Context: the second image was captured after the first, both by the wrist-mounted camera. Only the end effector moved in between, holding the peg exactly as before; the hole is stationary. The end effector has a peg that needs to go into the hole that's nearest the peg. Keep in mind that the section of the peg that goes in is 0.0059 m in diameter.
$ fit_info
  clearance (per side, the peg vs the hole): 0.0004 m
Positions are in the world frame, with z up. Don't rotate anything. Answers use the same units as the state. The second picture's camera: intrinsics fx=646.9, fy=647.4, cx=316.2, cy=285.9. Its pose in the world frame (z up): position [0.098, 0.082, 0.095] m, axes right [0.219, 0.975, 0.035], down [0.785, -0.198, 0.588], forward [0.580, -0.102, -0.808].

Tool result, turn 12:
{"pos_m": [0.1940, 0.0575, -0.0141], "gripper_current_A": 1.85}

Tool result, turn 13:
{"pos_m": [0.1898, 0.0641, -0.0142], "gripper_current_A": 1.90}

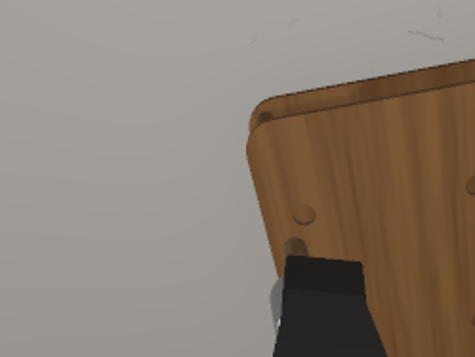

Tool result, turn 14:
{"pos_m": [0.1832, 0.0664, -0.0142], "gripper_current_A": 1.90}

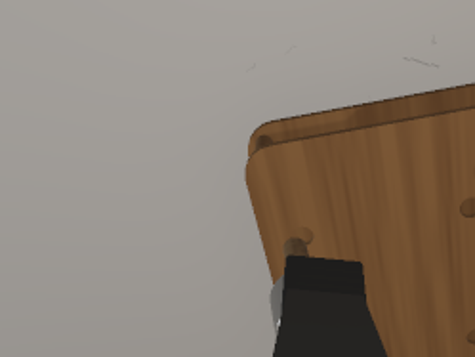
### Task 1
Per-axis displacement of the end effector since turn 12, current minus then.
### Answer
[-0.0108, 0.0089, -0.0001]

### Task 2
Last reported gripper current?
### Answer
1.90 A
